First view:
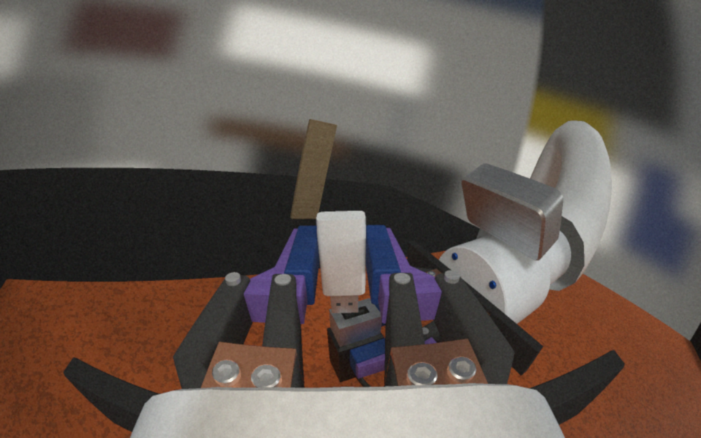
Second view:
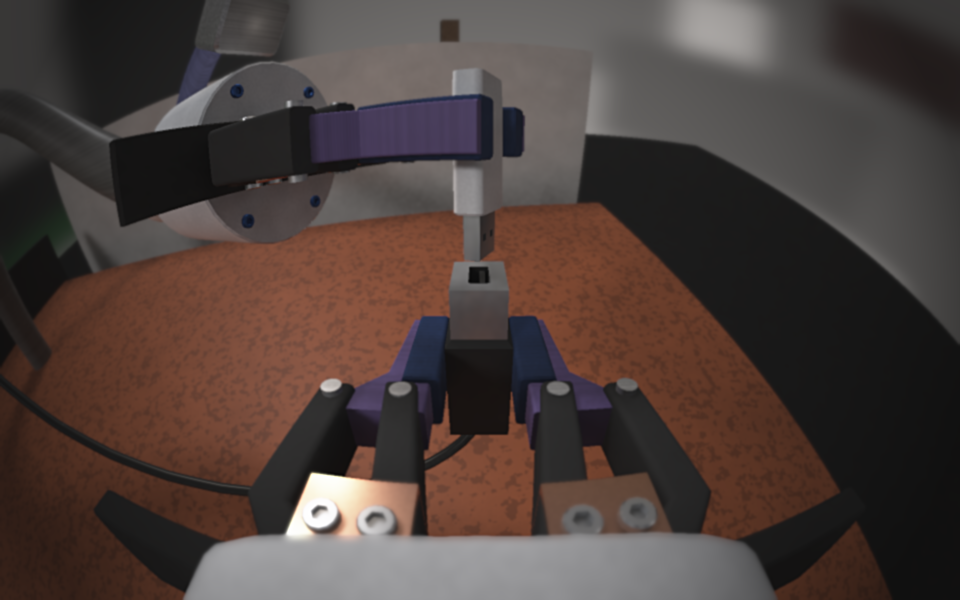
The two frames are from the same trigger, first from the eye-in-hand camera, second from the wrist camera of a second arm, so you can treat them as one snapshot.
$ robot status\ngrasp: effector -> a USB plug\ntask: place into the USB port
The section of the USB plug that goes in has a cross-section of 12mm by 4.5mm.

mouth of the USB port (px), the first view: (355, 312)
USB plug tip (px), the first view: (344, 309)
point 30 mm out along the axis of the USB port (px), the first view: (356, 260)
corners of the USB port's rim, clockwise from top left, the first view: (340, 312), (365, 305), (370, 312), (344, 320)
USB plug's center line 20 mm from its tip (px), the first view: (343, 275)
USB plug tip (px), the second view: (479, 255)
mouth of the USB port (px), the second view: (478, 274)
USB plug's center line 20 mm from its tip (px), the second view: (479, 180)
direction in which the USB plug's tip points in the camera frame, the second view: [0.01, 0.92, 0.38]
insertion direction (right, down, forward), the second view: [0.00, 0.91, 0.41]
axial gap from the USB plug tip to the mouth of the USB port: 3.6 mm
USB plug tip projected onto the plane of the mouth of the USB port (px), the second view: (479, 268)
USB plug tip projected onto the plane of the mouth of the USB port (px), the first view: (344, 315)
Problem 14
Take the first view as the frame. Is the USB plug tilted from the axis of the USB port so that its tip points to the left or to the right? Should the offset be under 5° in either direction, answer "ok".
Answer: ok
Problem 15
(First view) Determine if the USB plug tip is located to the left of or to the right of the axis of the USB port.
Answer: left
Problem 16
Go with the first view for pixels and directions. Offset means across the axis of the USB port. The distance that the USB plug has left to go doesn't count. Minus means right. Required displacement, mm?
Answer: -4.9 mm
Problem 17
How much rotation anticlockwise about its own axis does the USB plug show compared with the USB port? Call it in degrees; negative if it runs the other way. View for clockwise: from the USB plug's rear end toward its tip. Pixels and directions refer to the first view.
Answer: -21
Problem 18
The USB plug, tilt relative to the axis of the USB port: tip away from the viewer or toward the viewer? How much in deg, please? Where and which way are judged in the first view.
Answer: 1° away
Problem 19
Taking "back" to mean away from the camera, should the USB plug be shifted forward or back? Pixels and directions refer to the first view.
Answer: back
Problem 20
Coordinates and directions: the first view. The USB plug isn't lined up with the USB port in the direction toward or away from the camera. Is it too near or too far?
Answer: Too near
